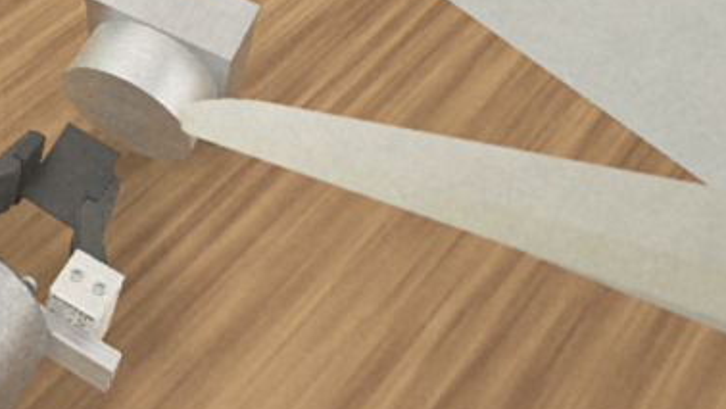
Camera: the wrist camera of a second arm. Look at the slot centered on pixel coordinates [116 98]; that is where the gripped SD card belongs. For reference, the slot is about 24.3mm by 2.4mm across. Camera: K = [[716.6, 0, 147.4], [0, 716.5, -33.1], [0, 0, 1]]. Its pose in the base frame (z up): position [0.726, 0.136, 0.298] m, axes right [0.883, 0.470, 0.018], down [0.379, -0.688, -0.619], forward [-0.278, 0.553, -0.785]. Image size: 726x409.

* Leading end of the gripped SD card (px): (94, 138)
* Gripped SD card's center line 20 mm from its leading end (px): (65, 183)
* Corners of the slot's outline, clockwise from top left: (88, 83), (144, 111), (144, 113), (88, 86)
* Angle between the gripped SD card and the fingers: 30 deg

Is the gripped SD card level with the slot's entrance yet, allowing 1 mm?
No
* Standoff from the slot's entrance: 12.9 mm

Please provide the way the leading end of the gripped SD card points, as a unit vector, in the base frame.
[0.05, 0.99, 0.14]

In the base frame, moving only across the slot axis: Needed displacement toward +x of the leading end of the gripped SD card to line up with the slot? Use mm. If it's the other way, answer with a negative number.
+2.4

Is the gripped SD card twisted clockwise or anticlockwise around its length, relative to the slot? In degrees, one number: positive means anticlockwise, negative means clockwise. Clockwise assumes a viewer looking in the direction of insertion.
-1

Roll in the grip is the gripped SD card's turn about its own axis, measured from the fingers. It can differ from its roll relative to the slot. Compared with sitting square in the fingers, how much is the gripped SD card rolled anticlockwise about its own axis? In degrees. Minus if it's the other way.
0

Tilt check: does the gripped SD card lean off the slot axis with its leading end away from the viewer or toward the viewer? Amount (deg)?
9 deg toward

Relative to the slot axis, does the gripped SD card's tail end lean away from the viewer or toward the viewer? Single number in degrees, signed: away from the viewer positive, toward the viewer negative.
+9

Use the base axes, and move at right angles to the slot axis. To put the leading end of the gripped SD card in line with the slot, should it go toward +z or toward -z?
+z

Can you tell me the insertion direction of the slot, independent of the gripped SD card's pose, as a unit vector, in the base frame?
[0.00, 1.00, 0.00]

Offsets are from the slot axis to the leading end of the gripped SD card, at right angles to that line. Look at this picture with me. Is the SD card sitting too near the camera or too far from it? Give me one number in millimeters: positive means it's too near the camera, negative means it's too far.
-12.8 mm
